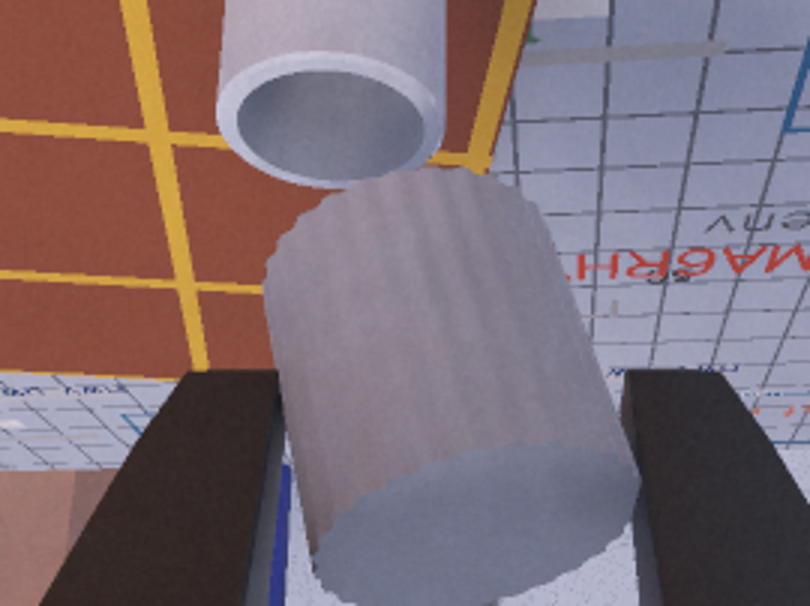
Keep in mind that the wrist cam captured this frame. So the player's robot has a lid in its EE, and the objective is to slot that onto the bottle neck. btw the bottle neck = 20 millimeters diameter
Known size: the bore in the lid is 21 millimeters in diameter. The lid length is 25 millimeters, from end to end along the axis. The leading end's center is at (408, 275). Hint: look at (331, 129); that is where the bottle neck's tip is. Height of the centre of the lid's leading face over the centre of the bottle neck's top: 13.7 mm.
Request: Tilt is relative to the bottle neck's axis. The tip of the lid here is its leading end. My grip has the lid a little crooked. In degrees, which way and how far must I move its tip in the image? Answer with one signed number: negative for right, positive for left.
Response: -12°
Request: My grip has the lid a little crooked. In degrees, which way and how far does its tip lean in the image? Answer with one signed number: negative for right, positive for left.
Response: 12°
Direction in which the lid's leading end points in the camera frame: [-0.23, -0.82, 0.53]
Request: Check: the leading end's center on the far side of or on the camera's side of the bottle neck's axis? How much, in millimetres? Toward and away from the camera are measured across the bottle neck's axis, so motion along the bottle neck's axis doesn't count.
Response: Far side, 0.6 mm
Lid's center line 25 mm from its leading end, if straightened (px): (403, 566)
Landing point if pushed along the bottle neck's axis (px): (410, 137)
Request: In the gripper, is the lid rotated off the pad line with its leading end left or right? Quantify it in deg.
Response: Left, 13°
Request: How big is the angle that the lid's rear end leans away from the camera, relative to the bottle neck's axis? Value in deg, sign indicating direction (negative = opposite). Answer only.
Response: -13
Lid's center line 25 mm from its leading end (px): (479, 533)
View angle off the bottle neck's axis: 55°
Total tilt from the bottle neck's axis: 18°
